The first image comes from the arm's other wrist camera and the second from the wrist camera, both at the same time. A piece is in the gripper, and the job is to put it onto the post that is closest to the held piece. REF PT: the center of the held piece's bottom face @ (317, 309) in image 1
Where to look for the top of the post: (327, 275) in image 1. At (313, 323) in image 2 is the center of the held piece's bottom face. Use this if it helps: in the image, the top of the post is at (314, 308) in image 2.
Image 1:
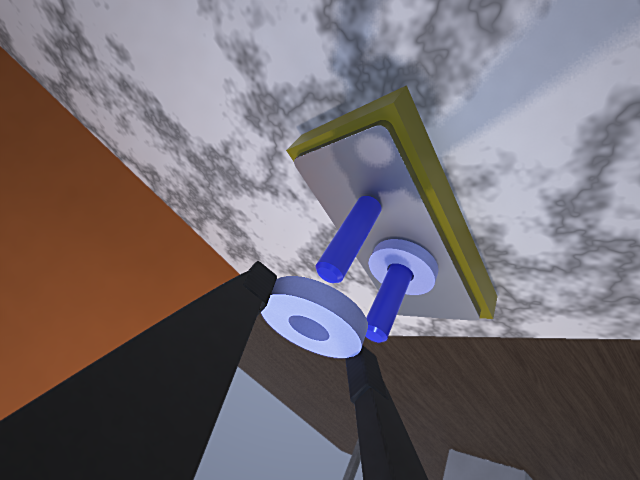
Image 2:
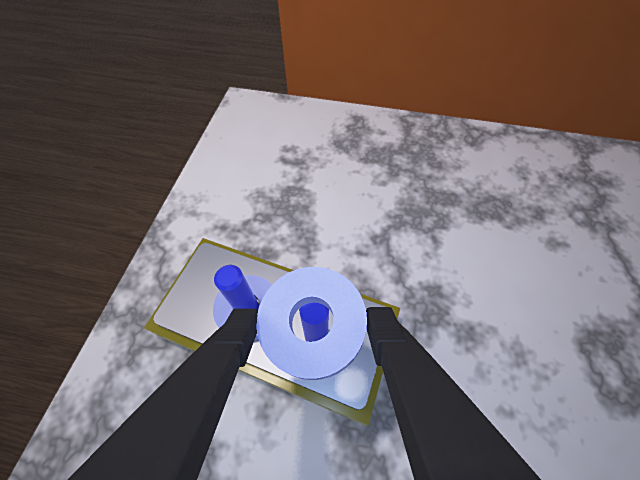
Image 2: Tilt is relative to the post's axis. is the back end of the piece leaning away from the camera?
no
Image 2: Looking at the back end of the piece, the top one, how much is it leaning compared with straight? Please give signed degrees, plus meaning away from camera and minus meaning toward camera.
-3°
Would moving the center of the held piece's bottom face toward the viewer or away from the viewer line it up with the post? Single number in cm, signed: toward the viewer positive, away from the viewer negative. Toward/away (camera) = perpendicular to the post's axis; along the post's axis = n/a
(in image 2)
-1.5
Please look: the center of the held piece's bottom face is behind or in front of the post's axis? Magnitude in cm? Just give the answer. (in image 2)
1.5 cm in front
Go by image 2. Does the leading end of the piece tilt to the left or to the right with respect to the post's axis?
Right
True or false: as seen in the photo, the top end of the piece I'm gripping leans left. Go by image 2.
True
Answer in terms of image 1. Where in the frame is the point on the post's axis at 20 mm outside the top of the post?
(307, 307)
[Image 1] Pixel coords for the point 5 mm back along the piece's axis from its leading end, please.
(312, 320)
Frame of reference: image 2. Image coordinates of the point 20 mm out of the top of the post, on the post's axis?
(312, 294)
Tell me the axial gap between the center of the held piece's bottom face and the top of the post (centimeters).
2.5
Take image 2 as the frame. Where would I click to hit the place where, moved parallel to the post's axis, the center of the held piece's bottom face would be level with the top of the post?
(314, 337)
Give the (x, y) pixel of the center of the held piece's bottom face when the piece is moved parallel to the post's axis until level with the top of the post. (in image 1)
(342, 266)
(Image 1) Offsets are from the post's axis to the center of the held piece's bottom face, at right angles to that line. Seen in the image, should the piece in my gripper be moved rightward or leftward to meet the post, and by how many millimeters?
Leftward, 4 mm
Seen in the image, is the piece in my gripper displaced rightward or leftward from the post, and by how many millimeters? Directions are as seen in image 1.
Rightward, 4 mm
